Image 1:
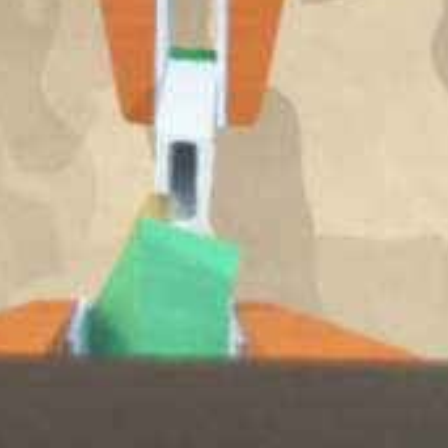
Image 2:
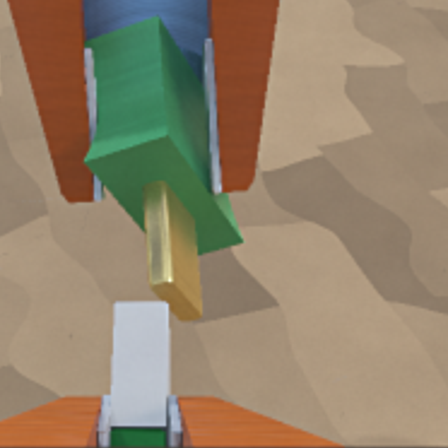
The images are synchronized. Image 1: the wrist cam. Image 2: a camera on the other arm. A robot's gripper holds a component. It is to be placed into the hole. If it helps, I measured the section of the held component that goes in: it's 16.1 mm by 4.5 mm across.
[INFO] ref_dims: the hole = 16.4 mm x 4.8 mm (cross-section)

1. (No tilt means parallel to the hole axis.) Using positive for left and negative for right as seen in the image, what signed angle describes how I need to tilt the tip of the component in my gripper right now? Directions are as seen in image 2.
5°

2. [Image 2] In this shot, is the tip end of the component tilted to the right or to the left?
It's tilted to the right.

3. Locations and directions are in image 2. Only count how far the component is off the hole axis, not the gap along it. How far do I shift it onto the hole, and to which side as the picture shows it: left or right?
6 mm to the left

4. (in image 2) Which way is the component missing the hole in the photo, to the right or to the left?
It's missing it to the right.

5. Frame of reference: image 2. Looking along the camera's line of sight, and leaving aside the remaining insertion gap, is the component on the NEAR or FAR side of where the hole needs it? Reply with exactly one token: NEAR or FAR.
FAR

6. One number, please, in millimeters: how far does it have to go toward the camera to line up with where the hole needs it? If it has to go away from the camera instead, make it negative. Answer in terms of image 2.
+4 mm

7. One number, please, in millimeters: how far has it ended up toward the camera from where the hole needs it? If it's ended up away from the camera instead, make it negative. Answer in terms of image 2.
-4 mm

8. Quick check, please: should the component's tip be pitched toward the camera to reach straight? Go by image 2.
No
